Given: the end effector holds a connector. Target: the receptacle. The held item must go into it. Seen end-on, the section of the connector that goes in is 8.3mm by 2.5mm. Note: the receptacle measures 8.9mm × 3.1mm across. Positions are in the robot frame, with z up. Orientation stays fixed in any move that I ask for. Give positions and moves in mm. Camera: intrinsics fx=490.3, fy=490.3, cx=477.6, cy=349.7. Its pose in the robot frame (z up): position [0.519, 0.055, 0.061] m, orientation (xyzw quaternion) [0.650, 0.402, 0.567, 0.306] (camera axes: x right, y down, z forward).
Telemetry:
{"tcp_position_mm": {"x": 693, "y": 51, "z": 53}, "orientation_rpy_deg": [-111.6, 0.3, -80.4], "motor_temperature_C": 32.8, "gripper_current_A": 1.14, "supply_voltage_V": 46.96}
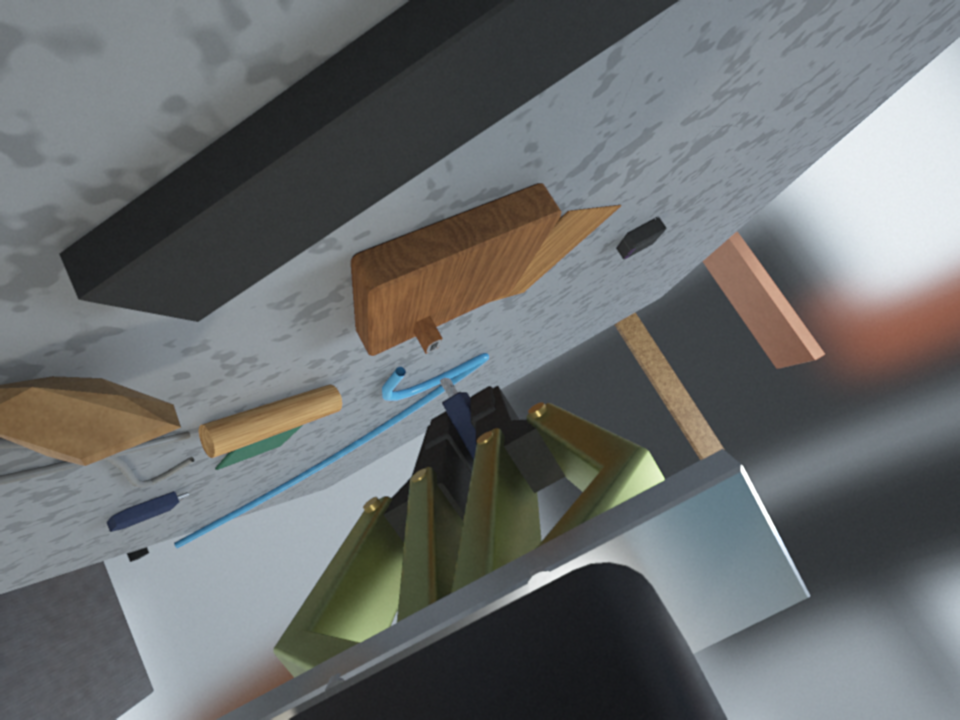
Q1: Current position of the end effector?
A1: {"x": 693, "y": 51, "z": 53}
